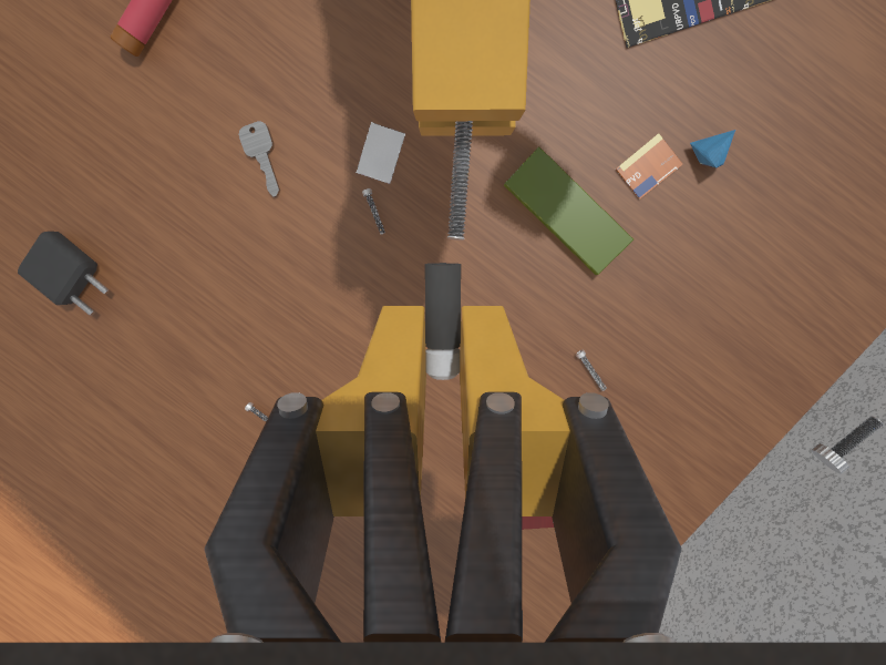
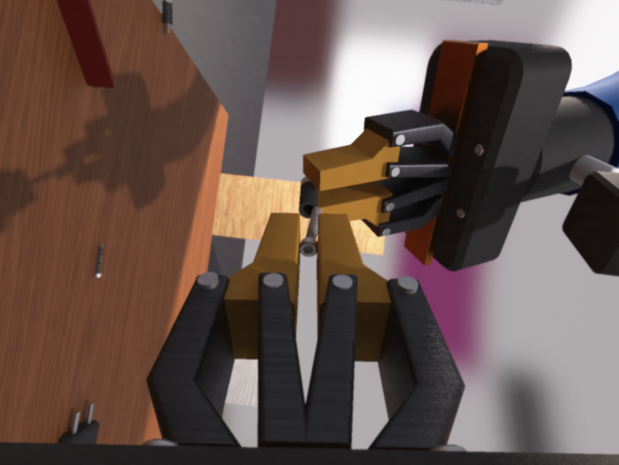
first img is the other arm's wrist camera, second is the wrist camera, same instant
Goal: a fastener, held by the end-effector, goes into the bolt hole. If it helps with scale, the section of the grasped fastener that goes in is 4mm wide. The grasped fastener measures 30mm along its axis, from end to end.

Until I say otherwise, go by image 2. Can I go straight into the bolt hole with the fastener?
Not yet. Tilt the fastener's tail end 6° right and 4° away from the camera, pivoting on its tip. Move the fastener 3.6 mm left and 2.9 mm away from the camera. Then slide it straight in.
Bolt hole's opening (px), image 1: [442, 264]
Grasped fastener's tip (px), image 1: [455, 239]
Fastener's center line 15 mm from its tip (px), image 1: [460, 170]
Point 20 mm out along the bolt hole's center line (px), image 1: [442, 174]
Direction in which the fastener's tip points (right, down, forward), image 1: [-0.07, 0.99, 0.10]
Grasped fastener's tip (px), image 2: [317, 211]
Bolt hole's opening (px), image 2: [308, 210]
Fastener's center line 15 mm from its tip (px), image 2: [313, 228]
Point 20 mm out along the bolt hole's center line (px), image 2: [307, 236]
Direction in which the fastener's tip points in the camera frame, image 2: [0.12, -0.49, 0.86]
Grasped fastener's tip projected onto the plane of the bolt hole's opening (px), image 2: [316, 204]
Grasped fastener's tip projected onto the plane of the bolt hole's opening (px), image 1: [455, 265]

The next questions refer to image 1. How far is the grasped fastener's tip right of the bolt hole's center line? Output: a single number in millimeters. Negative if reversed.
2.9

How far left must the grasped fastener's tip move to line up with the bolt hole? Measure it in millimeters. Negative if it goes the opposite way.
2.9
